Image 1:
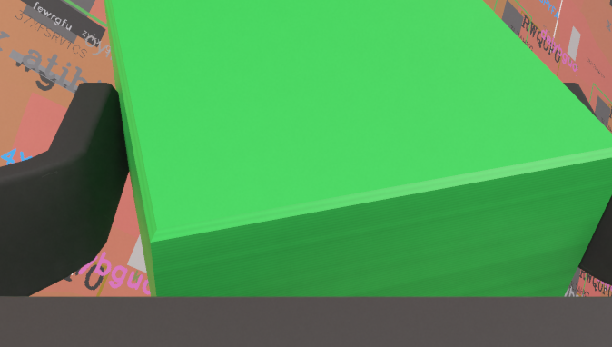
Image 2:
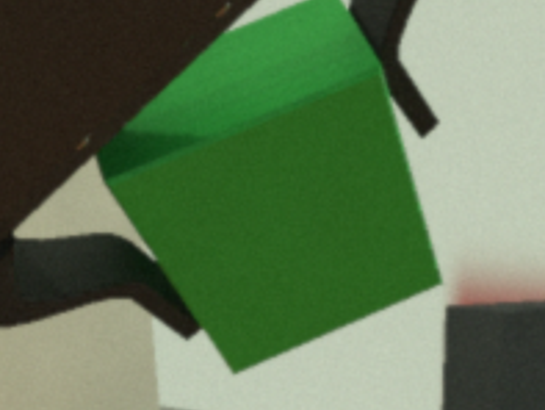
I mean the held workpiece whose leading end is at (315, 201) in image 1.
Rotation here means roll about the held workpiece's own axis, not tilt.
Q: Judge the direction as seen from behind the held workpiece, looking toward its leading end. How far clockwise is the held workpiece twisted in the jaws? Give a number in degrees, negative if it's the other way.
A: -17
